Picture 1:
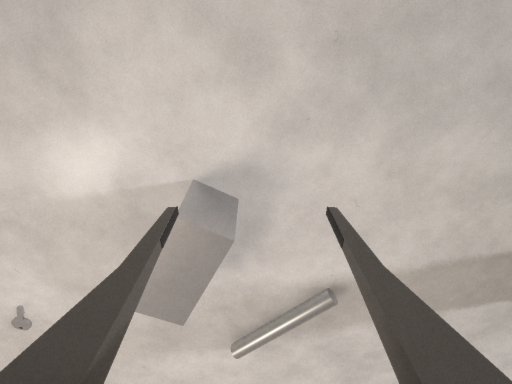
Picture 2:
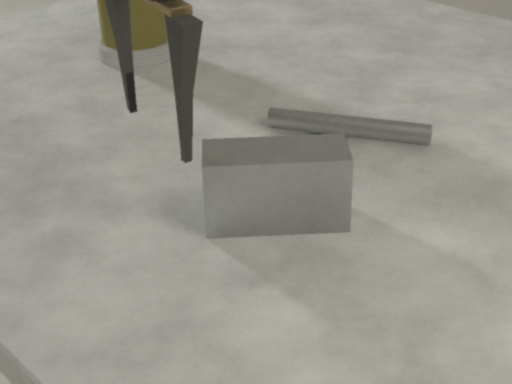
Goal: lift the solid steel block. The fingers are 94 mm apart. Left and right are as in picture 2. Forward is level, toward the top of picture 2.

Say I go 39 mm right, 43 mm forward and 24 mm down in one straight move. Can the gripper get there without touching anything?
No
